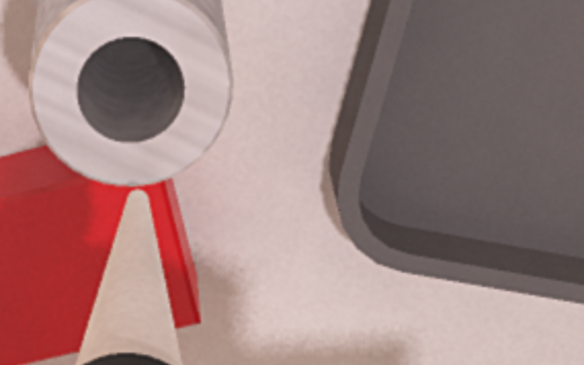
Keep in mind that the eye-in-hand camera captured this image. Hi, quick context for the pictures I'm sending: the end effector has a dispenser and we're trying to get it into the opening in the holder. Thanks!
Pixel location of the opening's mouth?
(130, 90)
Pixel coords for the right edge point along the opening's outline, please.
(184, 89)
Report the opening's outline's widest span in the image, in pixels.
109
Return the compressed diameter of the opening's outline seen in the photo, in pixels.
105
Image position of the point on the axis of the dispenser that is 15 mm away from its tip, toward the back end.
(134, 274)
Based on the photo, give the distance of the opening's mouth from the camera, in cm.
15.6 cm
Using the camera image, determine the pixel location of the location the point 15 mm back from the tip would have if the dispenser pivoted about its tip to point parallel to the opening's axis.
(139, 274)
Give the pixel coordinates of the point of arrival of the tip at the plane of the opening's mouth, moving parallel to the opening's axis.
(137, 179)
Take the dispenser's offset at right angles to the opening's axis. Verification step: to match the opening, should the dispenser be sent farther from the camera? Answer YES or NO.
NO
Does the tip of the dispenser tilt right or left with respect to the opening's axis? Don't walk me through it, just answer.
Right
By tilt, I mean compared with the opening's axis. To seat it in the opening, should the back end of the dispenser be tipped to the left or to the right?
right
